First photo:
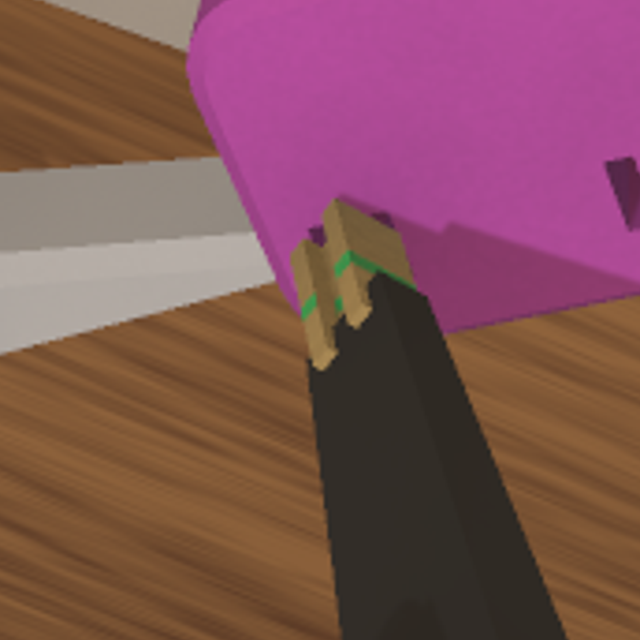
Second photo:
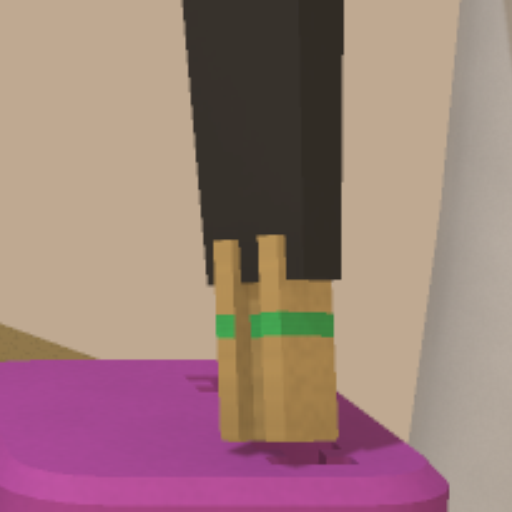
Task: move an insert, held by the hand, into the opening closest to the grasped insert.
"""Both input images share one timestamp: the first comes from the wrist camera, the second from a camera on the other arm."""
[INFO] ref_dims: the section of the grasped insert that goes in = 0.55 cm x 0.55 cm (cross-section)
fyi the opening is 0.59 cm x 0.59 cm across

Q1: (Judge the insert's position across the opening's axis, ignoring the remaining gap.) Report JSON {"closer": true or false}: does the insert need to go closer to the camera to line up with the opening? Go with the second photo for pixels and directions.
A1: {"closer": false}
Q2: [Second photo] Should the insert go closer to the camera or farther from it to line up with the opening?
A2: Farther
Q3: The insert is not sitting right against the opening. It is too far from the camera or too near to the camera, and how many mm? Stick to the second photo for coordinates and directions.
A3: Too near to the camera, by 1.1 mm.
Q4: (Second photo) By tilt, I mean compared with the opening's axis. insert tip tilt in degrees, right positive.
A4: 4
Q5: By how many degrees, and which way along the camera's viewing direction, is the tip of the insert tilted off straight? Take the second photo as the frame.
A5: 13° toward the camera
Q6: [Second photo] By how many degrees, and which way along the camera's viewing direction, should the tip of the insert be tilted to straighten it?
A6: 13° away from the camera
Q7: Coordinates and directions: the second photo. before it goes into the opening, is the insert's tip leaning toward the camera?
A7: yes
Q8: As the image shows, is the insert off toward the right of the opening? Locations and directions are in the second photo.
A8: No
